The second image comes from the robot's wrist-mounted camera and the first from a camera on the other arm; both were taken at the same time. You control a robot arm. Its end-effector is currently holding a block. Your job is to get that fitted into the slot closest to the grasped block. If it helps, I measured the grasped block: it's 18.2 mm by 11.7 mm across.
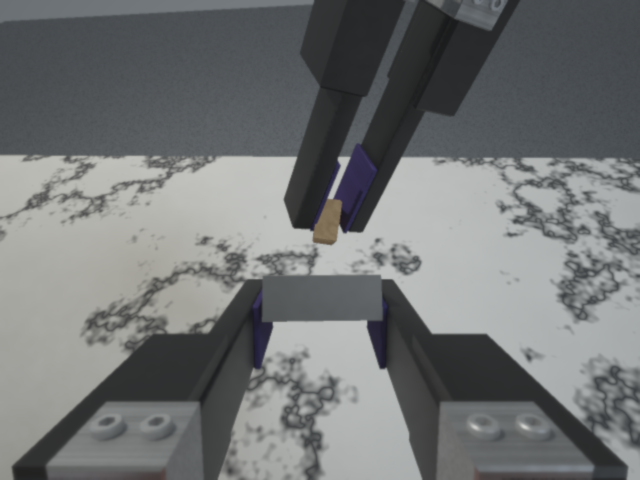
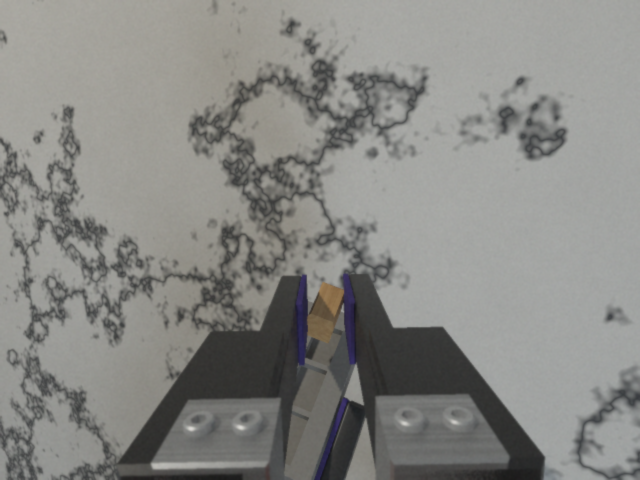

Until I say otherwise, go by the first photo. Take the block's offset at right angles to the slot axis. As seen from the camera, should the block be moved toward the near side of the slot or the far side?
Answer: near

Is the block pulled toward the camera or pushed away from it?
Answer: pushed

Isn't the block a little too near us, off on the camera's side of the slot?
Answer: No

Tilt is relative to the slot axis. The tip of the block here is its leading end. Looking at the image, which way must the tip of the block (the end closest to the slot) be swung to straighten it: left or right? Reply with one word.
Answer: right

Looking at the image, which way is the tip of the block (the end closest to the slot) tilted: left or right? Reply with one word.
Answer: left

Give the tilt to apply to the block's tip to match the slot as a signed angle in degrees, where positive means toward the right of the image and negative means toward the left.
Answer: +8°
